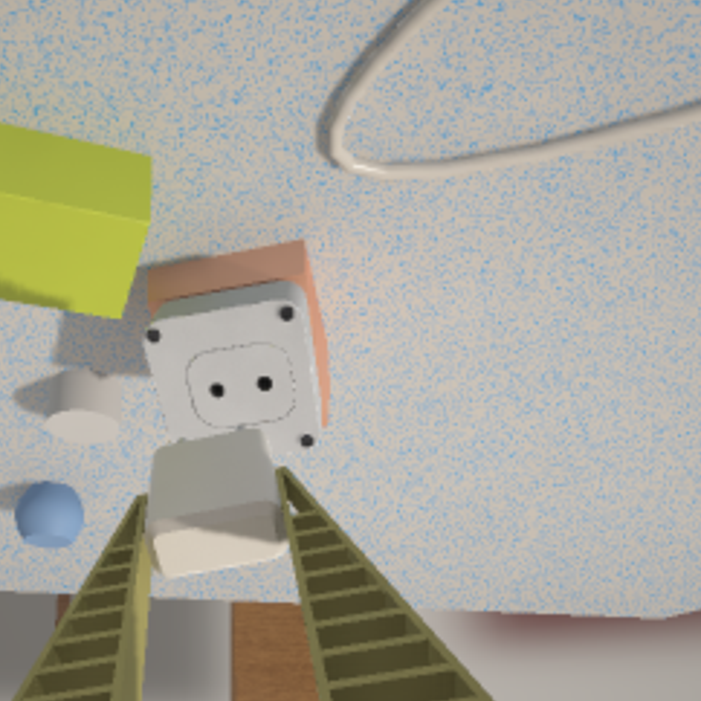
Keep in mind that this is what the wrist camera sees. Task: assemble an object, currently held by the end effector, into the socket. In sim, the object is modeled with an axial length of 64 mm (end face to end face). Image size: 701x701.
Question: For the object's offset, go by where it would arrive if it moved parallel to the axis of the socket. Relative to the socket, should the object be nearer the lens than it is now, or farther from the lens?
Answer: Farther
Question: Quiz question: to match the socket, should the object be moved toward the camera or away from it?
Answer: Away from it
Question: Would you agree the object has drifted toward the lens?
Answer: Yes
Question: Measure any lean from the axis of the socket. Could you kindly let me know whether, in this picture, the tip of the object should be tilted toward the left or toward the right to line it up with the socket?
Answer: The tip should be tilted toward the right.
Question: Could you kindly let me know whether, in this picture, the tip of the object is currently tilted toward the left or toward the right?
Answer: The tip is tilted toward the left.
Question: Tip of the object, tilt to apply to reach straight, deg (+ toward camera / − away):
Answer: 6°
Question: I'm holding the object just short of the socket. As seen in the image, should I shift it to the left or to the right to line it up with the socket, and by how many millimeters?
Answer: To the right, 4.4 mm
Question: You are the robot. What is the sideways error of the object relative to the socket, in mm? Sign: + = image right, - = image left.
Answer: -4.4 mm
